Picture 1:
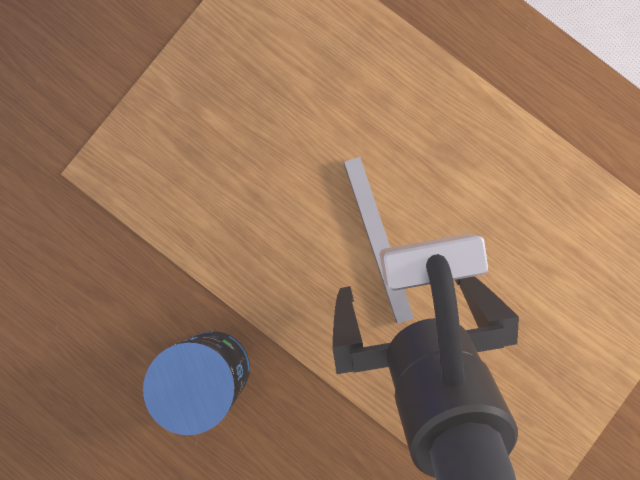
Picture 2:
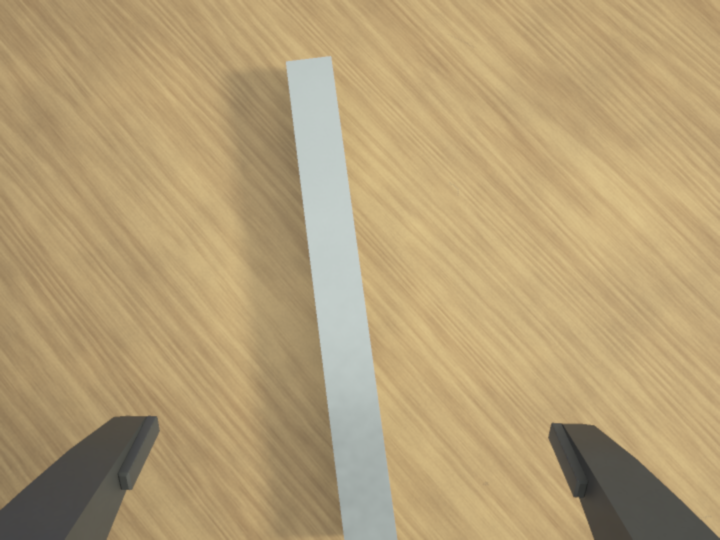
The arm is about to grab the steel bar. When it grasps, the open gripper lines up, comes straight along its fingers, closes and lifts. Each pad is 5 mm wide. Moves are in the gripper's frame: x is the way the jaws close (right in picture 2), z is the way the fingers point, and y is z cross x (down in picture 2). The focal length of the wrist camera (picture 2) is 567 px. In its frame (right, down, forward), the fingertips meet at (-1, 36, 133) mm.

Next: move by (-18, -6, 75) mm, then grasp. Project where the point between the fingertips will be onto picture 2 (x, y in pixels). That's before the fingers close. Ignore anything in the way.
(304, 265)

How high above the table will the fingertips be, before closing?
13 mm

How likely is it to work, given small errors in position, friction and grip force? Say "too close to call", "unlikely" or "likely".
too close to call

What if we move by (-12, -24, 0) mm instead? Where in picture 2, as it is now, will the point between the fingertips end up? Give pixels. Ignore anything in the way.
(300, 339)

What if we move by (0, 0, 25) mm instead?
(355, 364)
